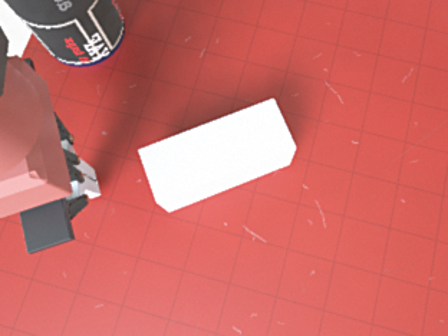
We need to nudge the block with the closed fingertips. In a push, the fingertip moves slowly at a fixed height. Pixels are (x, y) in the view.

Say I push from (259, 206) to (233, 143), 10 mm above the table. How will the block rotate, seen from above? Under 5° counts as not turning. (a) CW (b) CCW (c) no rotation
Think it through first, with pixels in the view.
In the view, it goes mostly up.
The center of mass is at (219, 157). Projected to the push's height, it's at (220, 161).
The push's line passes right of the center of mass.
Pushing up, right of the center of mass, turns it counterclockwise.
Answer: b
